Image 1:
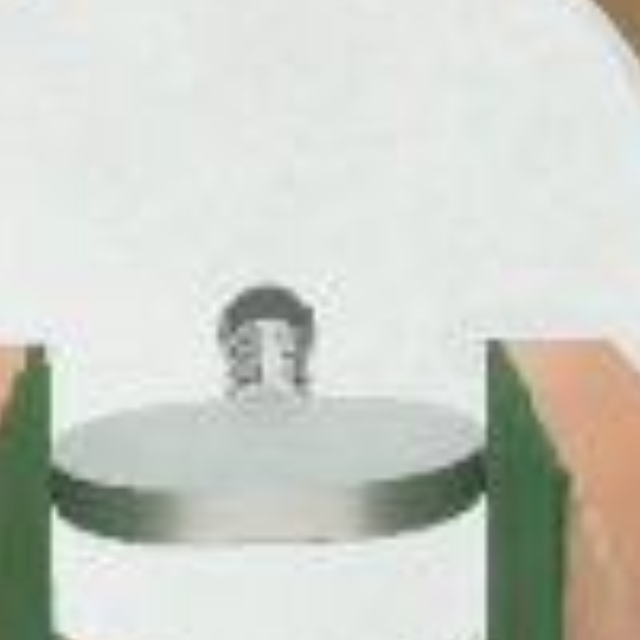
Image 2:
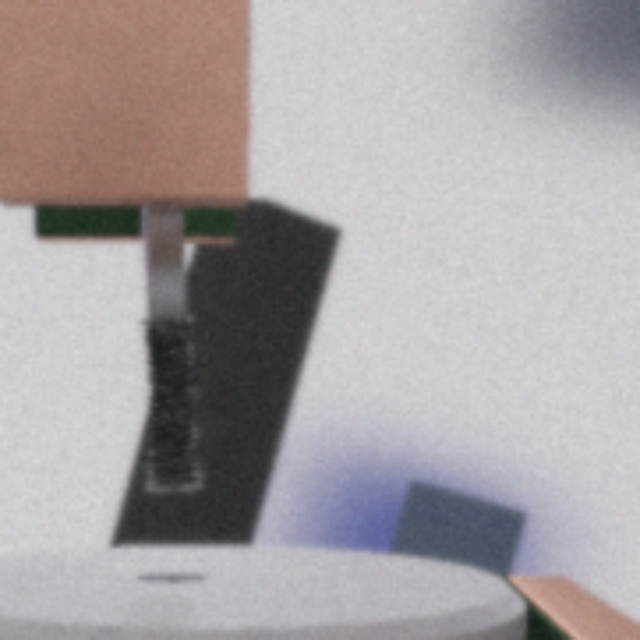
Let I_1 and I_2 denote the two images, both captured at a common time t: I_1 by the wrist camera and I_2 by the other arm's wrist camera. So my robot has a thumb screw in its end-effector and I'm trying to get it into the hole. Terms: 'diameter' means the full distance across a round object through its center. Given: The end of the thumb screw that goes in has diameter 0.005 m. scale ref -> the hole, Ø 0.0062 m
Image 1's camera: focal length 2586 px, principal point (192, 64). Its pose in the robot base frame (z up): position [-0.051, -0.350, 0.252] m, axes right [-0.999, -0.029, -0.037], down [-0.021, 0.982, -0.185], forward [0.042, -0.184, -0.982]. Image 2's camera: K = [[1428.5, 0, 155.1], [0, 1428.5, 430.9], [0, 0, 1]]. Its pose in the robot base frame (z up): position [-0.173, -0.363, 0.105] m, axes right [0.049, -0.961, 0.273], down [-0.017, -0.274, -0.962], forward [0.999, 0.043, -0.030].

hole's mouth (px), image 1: (267, 334)
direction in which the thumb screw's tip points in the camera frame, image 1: [0.03, -0.14, 0.99]
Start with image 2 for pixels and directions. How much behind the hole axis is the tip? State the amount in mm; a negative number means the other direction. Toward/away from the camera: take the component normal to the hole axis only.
0.0
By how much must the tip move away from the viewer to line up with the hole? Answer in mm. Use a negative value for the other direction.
0.0
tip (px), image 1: (267, 358)
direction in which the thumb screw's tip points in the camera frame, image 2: [0.05, 1.00, 0.03]
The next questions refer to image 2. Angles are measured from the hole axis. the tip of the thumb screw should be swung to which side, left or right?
left
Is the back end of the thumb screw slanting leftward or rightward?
It slants leftward.
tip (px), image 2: (175, 488)
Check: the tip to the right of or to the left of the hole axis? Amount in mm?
right, 0.1 mm
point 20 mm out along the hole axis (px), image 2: (173, 345)
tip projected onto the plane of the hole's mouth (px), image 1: (267, 332)
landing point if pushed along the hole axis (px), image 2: (175, 577)
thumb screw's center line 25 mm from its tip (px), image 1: (267, 485)
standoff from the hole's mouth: 7.7 mm
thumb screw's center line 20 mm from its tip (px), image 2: (162, 256)
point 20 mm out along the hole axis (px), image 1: (267, 405)
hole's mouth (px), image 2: (174, 577)
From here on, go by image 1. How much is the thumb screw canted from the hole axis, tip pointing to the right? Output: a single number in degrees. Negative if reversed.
0
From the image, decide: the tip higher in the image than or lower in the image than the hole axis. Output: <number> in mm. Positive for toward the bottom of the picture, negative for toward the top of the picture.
-0.1
